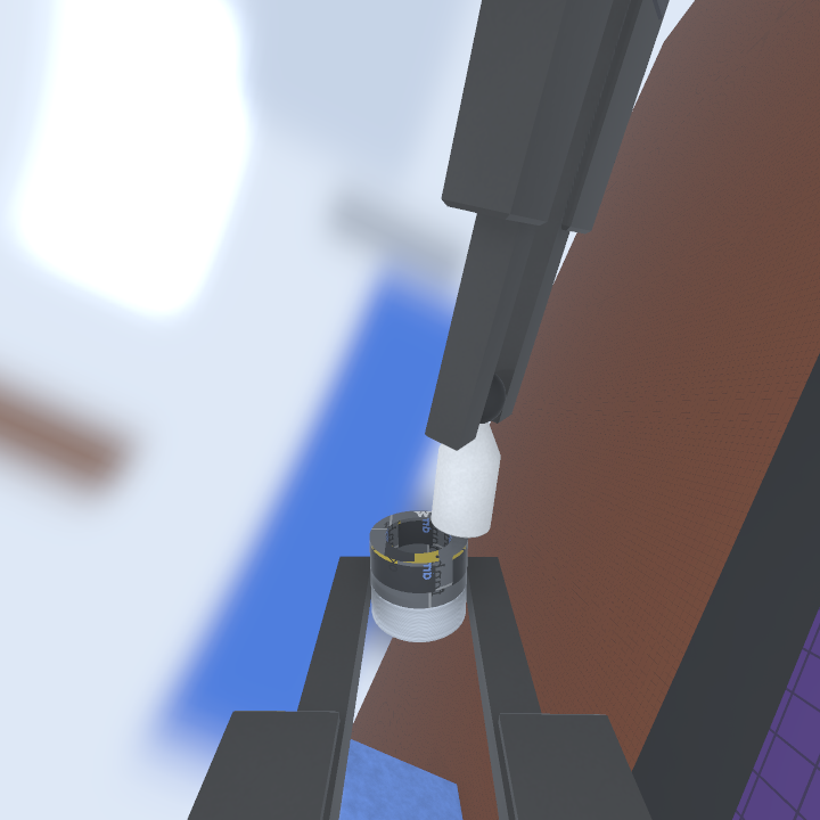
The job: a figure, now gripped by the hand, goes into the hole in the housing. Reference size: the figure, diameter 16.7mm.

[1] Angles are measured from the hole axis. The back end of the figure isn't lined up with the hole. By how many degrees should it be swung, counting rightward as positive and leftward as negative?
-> -5°

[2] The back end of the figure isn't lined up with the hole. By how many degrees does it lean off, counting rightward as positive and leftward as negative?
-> +5°

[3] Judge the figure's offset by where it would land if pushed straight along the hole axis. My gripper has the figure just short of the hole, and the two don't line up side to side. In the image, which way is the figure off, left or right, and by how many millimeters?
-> Right, 11.5 mm

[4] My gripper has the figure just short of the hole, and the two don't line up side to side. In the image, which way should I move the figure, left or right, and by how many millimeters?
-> Left, 11.5 mm

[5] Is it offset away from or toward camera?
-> Away

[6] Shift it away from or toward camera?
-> Toward

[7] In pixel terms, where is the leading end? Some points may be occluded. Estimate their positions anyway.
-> x=460, y=523

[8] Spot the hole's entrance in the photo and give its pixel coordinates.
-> x=418, y=534

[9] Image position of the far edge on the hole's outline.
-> x=420, y=517

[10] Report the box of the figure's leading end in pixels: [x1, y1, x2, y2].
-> [432, 509, 488, 537]

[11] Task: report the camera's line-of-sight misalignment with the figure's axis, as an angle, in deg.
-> 62°

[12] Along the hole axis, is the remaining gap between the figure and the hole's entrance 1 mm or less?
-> yes

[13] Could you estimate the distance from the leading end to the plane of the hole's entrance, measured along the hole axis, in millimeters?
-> 0.9 mm

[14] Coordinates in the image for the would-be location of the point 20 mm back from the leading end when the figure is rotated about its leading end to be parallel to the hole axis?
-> x=462, y=456

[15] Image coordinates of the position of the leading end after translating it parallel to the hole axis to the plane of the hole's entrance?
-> x=460, y=525

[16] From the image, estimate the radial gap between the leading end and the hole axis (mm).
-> 12.6 mm
